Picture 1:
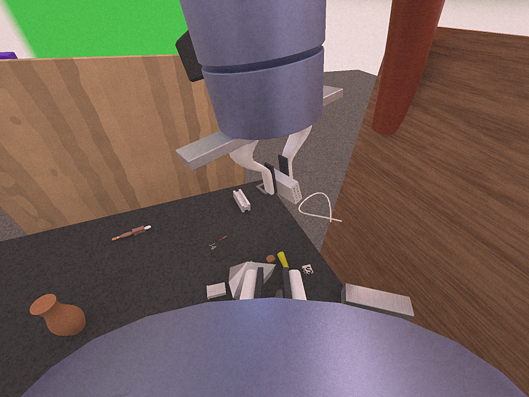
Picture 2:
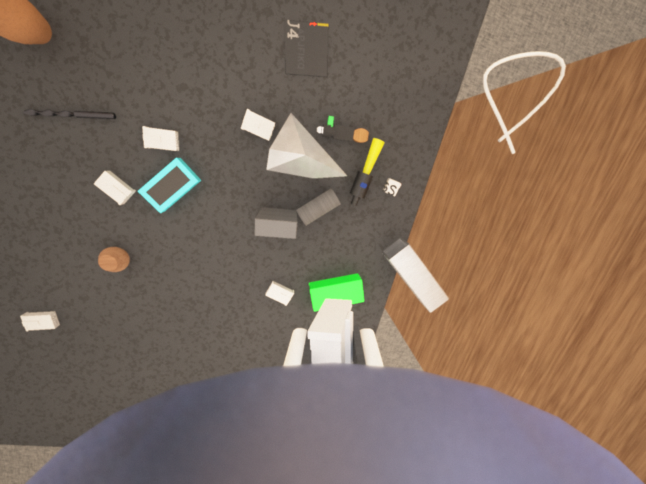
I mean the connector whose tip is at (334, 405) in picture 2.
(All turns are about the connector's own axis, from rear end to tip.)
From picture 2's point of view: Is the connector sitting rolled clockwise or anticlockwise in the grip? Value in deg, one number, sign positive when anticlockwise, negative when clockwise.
-11
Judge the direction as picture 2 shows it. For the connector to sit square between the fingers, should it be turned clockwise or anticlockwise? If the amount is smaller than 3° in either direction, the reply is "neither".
anticlockwise
